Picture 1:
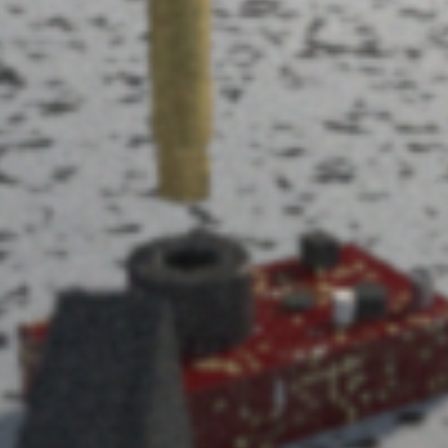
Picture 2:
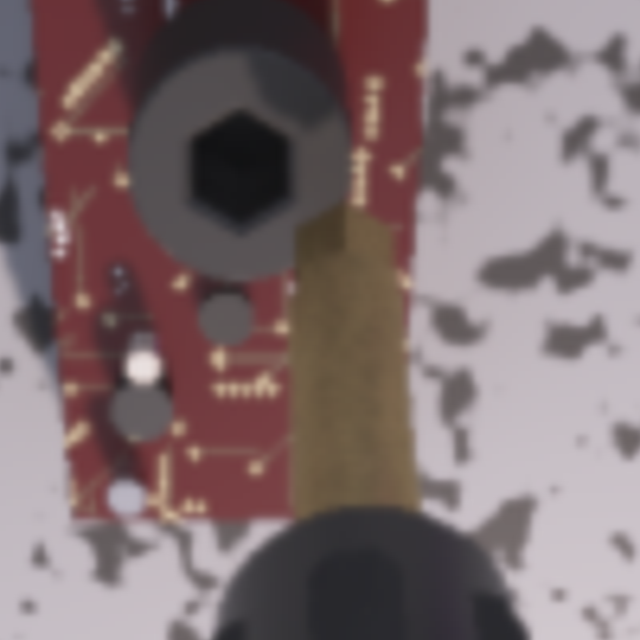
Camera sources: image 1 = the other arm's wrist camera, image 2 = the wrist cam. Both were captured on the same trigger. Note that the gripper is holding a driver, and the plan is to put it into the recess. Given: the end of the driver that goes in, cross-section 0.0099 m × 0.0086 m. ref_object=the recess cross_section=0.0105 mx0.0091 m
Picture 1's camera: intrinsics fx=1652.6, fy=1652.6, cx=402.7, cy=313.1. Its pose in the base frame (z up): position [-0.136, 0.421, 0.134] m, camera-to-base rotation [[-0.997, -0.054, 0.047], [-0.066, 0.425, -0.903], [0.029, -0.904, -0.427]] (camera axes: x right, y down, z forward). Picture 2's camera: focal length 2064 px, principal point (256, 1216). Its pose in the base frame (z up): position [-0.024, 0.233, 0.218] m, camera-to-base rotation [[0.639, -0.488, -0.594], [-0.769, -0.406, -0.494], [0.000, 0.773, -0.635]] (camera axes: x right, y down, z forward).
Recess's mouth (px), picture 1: (189, 256)
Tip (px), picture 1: (183, 195)
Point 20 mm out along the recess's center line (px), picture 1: (186, 138)
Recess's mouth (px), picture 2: (240, 170)
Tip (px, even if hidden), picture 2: (342, 252)
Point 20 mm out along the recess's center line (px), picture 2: (238, 278)
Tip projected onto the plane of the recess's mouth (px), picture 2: (340, 218)
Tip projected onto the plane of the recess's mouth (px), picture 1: (185, 232)
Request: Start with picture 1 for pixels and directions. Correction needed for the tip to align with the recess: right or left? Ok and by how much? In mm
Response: 0.6 mm right
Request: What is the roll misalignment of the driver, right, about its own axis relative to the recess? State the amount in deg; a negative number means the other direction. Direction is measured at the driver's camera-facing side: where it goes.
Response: 0
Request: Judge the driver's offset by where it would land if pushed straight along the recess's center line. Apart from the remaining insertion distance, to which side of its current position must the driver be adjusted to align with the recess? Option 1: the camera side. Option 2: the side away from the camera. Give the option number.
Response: 1
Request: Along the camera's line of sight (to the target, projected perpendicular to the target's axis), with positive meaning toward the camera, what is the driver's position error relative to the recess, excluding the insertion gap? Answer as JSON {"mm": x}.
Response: {"mm": -10.0}
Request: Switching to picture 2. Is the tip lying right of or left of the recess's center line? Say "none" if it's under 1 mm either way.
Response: Right
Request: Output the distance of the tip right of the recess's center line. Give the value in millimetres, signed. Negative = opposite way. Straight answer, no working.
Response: 9.0
